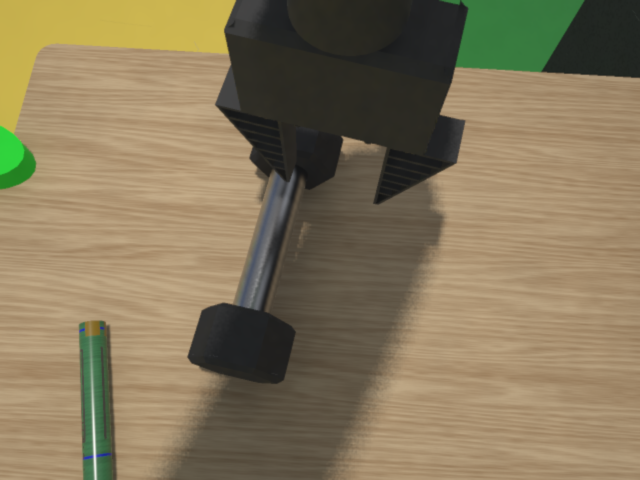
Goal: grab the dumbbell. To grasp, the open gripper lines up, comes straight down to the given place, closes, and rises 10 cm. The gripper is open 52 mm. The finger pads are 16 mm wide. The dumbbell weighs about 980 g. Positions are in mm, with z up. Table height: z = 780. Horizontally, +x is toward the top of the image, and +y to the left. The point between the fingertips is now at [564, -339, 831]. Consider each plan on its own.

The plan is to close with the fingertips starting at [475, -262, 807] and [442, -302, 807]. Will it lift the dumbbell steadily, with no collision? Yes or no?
No

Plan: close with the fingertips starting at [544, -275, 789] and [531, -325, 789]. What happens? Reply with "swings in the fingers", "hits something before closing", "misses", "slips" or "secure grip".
secure grip

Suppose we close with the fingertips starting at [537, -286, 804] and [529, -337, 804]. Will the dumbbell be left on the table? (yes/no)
no

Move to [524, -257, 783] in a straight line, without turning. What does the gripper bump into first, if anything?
The dumbbell
